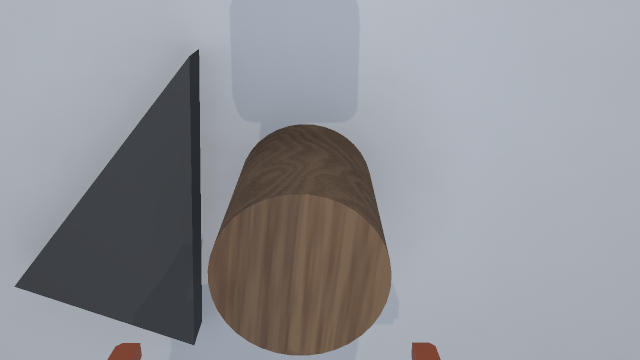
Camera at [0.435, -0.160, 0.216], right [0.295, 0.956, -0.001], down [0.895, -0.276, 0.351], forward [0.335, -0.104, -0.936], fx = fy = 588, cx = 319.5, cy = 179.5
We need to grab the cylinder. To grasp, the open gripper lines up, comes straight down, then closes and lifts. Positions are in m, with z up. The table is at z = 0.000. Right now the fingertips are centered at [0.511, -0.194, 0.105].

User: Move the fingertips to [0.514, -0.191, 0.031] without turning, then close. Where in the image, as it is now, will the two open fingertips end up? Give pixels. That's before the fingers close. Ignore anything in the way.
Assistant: [211, 221] and [389, 221]

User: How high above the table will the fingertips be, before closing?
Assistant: 0.031 m

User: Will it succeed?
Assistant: Yes.

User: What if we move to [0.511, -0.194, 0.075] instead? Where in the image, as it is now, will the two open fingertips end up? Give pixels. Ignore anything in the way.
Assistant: [170, 281] and [394, 281]

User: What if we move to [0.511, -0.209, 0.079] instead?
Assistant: [115, 304] and [341, 303]
